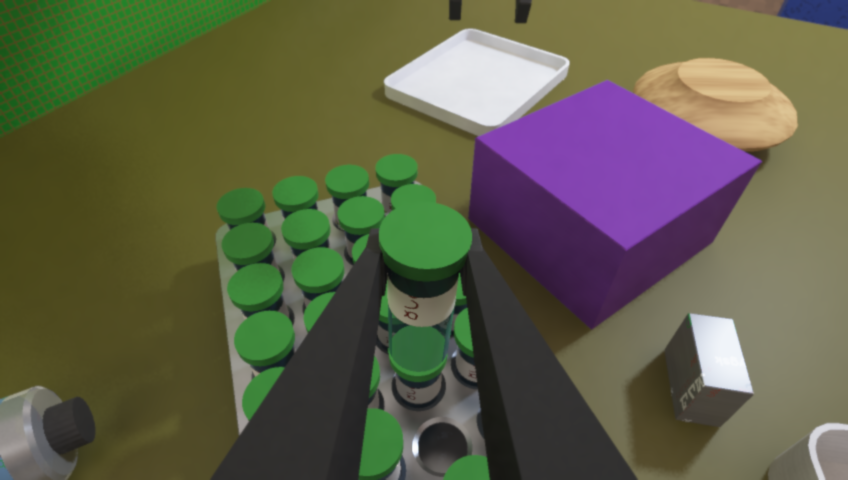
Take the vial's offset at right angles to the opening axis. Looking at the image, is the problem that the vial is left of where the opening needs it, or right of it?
It's left of it.
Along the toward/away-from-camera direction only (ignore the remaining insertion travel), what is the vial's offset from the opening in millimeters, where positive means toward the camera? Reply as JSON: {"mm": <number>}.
{"mm": -9.6}
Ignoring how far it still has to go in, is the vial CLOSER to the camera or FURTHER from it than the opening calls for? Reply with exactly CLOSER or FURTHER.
FURTHER
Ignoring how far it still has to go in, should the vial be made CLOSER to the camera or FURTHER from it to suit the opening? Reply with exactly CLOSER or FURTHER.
CLOSER
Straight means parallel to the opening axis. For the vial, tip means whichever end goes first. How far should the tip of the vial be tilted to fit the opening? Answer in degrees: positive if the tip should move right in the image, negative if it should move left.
+2°
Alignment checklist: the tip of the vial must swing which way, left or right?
right
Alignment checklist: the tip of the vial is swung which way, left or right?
left
